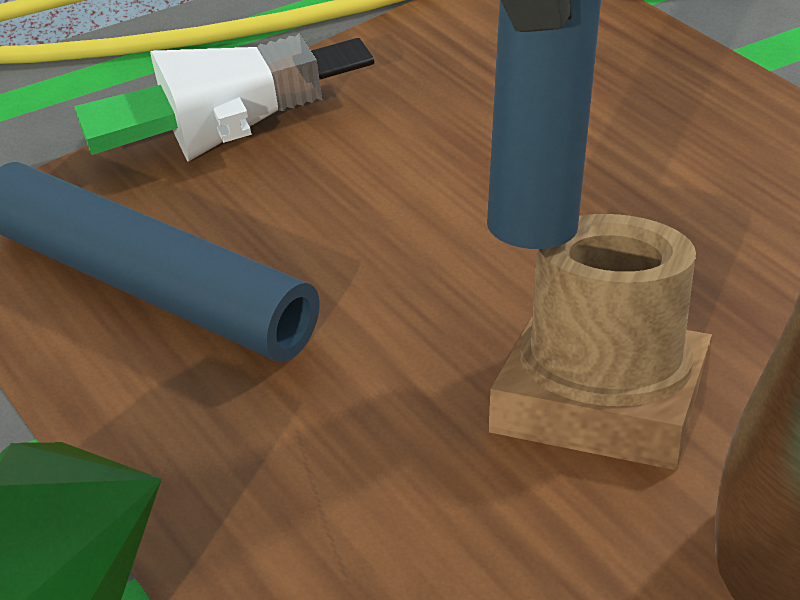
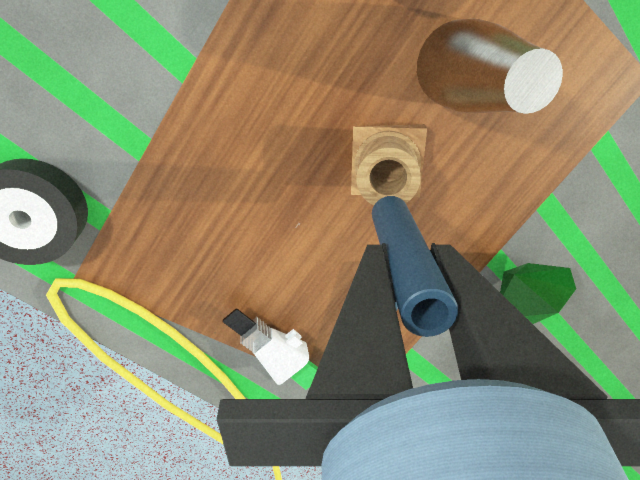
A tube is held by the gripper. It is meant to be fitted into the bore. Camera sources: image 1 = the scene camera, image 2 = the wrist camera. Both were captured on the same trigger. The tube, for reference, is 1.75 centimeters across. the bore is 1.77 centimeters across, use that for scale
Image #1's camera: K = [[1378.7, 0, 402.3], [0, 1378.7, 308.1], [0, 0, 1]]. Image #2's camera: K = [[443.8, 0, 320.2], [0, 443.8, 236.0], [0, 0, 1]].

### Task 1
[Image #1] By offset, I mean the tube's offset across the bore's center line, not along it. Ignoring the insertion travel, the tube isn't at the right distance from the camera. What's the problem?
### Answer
It's too far from the camera.

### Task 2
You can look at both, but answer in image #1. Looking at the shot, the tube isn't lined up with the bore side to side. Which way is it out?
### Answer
Left

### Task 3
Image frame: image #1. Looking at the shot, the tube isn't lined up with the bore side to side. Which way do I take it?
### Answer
Right

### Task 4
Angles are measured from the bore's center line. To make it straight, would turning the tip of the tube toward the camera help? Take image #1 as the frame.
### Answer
Yes

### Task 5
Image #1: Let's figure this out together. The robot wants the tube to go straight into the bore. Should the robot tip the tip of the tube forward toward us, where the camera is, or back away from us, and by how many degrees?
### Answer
Forward toward us, 7 degrees.
